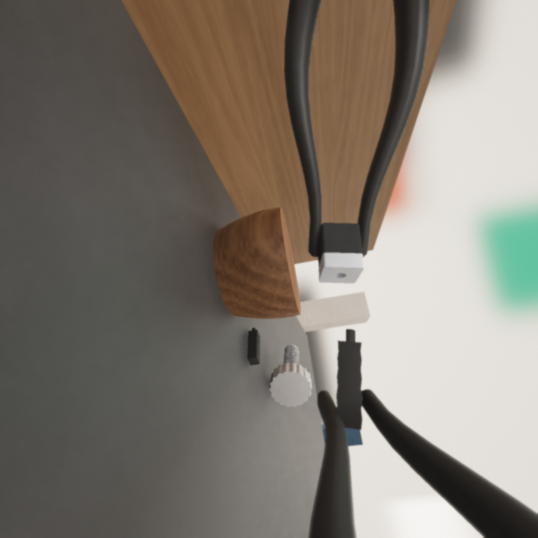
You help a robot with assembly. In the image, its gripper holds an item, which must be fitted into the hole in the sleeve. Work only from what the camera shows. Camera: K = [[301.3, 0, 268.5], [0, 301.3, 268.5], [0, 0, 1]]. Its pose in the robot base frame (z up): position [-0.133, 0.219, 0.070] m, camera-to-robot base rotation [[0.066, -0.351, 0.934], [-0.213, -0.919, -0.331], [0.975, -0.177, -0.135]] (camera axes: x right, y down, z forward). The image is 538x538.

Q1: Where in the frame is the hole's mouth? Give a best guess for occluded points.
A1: x=340, y=275
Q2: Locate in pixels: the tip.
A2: x=349, y=330
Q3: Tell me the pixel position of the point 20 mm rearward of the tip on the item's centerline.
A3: x=348, y=380
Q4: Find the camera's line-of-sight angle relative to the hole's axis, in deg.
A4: 66
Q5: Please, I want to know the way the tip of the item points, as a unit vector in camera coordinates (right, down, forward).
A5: [0.12, -0.90, 0.43]
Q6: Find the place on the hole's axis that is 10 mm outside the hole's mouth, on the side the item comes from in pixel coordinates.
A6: x=341, y=295
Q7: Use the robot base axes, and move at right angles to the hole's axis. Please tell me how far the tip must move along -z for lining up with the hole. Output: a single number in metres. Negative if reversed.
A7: 0.0020
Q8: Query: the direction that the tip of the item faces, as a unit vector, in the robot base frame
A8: [0.72, 0.66, 0.22]
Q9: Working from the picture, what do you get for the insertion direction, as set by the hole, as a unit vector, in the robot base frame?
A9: [0.72, 0.68, 0.14]
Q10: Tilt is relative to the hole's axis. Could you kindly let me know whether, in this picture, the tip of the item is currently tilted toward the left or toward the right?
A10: The tip is tilted toward the right.
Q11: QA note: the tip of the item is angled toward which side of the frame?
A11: Right
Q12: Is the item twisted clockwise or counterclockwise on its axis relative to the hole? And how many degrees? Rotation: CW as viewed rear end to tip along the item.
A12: Unclear from this view: somewhere between 14° clockwise and 23° counterclockwise. I'd look again from closer, or from another side.
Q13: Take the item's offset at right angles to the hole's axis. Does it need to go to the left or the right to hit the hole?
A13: left
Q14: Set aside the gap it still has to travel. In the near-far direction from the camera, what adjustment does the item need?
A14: Move it farther from the camera.
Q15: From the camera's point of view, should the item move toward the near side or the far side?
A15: Toward the far side.
